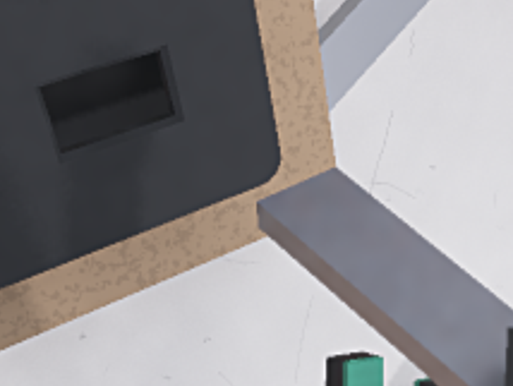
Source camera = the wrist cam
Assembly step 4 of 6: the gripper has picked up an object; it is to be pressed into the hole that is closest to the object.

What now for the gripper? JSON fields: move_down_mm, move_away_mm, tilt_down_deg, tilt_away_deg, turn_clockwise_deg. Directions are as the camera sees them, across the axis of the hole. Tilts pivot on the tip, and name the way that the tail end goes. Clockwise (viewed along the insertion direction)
{"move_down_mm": 4.0, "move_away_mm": -4.3, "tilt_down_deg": -6, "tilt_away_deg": -11, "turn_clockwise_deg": 0}

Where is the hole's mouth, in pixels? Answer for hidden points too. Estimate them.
(113, 103)

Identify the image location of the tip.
(296, 195)

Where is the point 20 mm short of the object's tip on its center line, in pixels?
(373, 260)

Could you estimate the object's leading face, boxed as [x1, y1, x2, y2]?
[254, 165, 334, 226]

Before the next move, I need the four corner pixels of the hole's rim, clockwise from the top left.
(42, 88), (162, 52), (178, 117), (63, 156)

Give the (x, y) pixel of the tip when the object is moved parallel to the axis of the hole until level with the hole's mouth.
(142, 97)
